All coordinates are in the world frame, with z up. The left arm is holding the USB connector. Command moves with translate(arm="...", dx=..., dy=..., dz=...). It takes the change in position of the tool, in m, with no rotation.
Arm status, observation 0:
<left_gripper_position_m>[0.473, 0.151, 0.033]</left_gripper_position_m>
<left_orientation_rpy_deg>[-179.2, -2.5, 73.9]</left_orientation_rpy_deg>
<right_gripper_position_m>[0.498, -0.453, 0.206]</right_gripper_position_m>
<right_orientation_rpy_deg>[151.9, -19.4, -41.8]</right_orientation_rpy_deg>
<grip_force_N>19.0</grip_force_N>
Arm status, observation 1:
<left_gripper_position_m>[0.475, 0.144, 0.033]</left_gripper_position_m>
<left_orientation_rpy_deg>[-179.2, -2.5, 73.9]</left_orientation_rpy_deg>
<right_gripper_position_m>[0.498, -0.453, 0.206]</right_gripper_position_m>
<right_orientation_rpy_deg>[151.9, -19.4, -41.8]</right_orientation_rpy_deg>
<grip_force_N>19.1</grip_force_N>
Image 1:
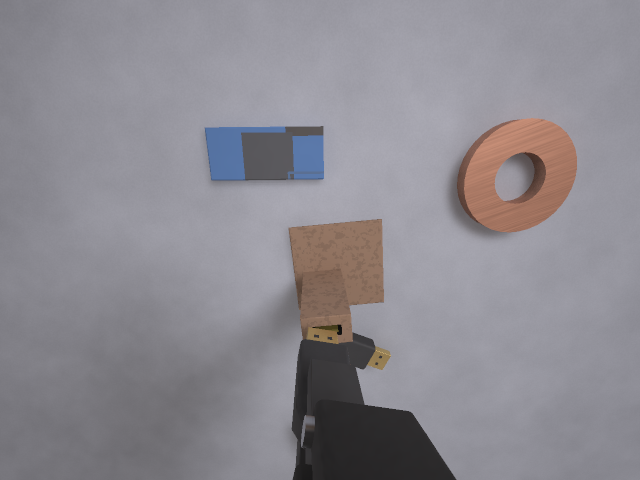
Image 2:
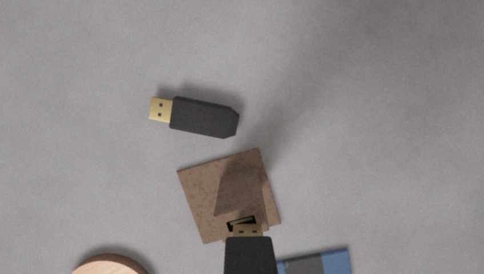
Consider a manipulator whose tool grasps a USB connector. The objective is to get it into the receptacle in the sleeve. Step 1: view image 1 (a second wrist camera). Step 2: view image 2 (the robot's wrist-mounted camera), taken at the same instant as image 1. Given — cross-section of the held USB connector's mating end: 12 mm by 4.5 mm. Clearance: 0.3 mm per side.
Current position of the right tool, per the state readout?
[0.498, -0.453, 0.206]
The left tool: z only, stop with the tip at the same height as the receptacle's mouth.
translate(arm="left", dx=0.000, dy=0.000, dz=-0.003)
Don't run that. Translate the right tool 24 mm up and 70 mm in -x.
translate(arm="right", dx=-0.070, dy=0.000, dz=0.024)
